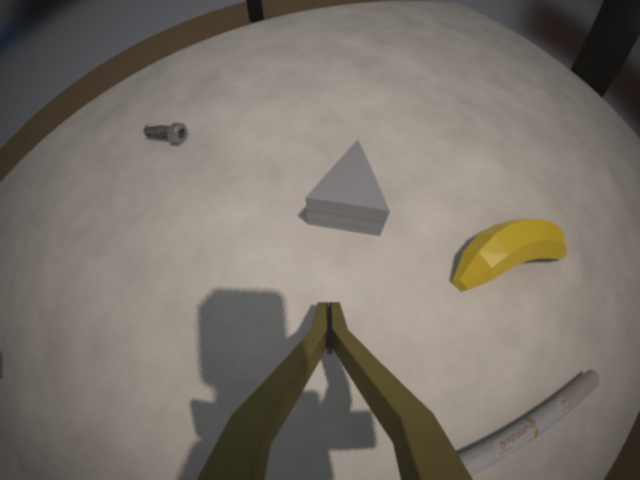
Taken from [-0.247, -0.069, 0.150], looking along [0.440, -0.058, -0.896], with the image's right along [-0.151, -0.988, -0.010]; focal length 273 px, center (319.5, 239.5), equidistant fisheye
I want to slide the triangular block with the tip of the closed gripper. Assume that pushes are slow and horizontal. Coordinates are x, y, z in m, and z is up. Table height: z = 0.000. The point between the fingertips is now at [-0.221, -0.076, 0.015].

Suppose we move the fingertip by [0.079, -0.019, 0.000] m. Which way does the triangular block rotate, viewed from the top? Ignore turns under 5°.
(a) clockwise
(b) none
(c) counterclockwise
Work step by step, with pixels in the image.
The push goes from [328, 310] to [337, 181].
In the image, it goes mostly up.
The center of mass is at [349, 194].
The push's line passes left of the center of mass.
Pushing up, left of the center of mass, turns it clockwise.
Answer: a

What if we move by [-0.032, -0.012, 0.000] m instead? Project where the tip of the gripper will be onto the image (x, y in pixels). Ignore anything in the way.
[363, 370]

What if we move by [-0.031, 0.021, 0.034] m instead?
[287, 383]
